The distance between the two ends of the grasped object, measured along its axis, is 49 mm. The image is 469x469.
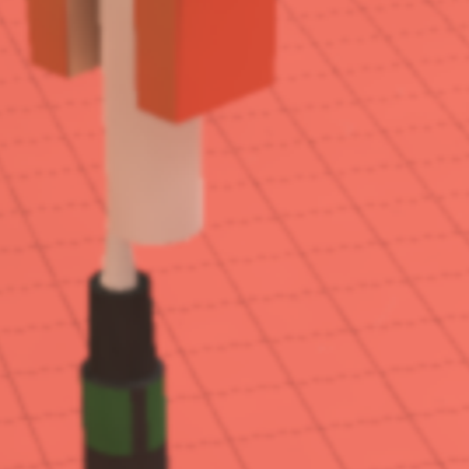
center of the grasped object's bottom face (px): (155, 224)
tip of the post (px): (117, 224)
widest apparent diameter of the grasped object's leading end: 95 px
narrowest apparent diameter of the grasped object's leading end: 43 px
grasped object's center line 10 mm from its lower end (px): (153, 169)
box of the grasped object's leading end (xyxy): [107, 203, 203, 246]
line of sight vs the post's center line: 64°
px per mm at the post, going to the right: 6.1
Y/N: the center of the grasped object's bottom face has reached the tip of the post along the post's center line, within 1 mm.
yes
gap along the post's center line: 0.1 mm
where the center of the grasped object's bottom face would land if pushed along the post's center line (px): (155, 225)
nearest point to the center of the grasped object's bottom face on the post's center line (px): (117, 223)
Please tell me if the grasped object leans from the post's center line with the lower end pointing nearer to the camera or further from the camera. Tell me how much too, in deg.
0°
